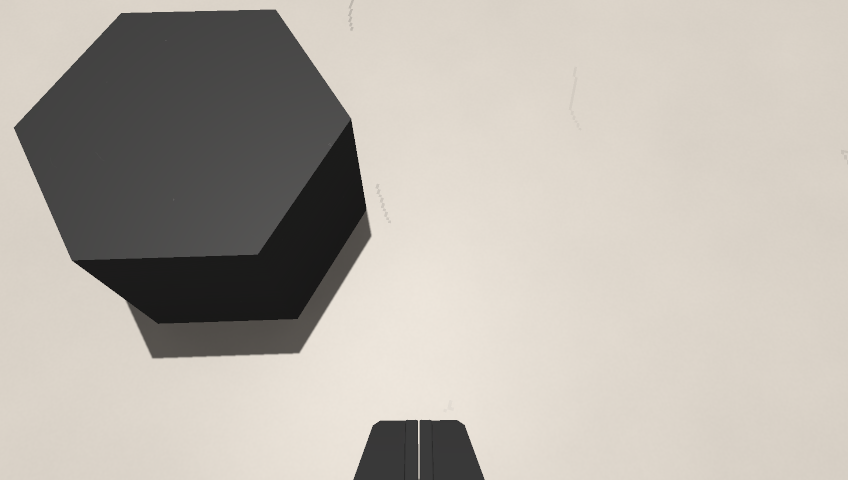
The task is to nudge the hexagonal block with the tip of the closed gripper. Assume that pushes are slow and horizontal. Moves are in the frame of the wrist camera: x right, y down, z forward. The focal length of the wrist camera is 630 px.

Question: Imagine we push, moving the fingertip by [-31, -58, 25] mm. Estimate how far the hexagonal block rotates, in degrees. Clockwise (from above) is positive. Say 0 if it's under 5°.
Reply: -17

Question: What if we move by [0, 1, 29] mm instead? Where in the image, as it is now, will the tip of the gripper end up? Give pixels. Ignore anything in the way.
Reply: [419, 395]

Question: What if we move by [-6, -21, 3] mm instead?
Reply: [384, 312]
